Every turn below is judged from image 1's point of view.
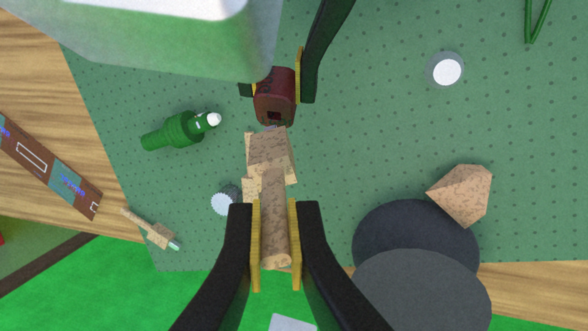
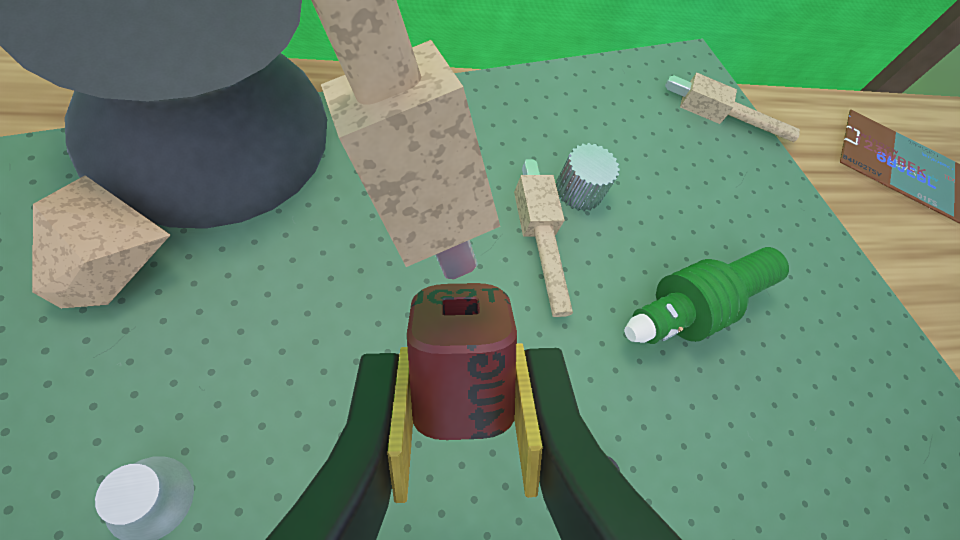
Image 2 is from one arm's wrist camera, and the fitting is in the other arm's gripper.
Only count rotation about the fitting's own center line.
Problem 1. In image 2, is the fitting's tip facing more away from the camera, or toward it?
away
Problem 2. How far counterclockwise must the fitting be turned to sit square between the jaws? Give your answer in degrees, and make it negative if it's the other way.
-16
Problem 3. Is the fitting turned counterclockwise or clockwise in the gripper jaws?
counterclockwise
